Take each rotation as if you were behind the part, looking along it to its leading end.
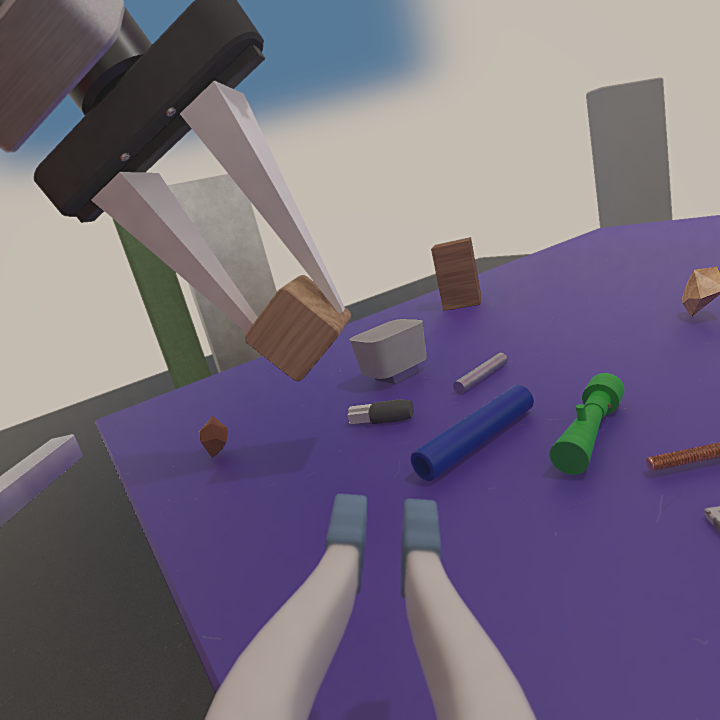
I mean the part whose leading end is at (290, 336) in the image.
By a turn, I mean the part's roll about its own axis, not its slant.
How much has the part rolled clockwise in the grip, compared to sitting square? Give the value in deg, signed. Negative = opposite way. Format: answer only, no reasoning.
15
